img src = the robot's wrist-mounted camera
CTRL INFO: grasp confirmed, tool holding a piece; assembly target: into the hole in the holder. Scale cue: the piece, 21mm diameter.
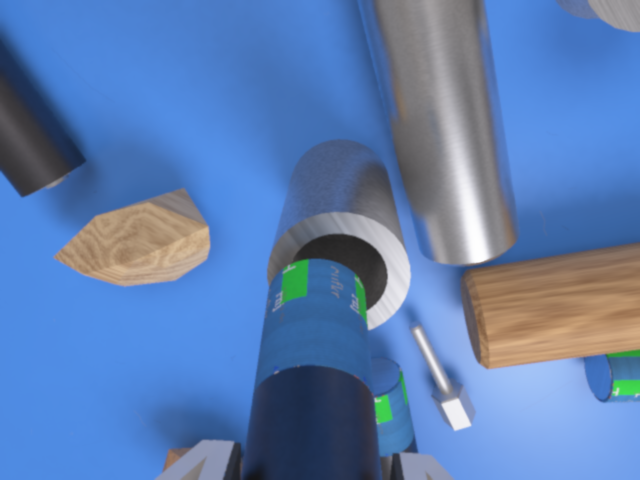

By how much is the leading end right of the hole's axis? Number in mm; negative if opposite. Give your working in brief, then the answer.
Leading end at (316, 296), hole at (338, 277)
Gap along the axis ≈ 2.7 mm
Pushed straight in, it lands at (317, 290)
Its miss has a component of 20.5 px left
Scale that way ≈ 4.55 px/mm
Offset = 20.5 / 4.55 = 4.5 mm
So: -4.5

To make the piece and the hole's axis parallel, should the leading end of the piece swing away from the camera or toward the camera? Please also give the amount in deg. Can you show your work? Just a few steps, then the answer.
If it were straight, the piece would be seen about 33° from end-on
It's seen about 41° from end-on
Its back end leans 41 - 33 = 8° away from the camera, so its leading end points toward the camera
So: 8° away

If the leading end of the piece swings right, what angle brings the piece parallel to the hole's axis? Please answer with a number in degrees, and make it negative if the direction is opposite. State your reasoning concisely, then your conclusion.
Leading end at (316, 296)
30 mm back along its center line: (313, 414)
If it were straight, that would be at (307, 396)
The difference has a component of 6.2 px right
At about 6.02 px/mm, that's 6.2 / 6.02 = 1.0 mm
Its back end leans asin(1.0 / 30) = 2° that way, so its leading end points left
So: 2

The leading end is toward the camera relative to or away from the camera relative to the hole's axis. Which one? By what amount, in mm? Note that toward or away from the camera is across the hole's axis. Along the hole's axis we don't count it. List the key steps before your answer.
Leading end at (316, 296), hole at (338, 277)
Gap along the axis ≈ 2.7 mm
Pushed straight in, it lands at (317, 290)
Its miss has a component of 13.4 px away from the camera
Scale that way ≈ 3.89 px/mm
Offset = 13.4 / 3.89 = 3.4 mm
So: 3.4 mm away
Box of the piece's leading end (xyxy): [268, 258, 364, 331]
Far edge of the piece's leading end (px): (314, 331)
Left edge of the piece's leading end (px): (268, 295)
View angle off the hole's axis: 31°
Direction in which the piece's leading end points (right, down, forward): [0.01, -0.57, 0.82]
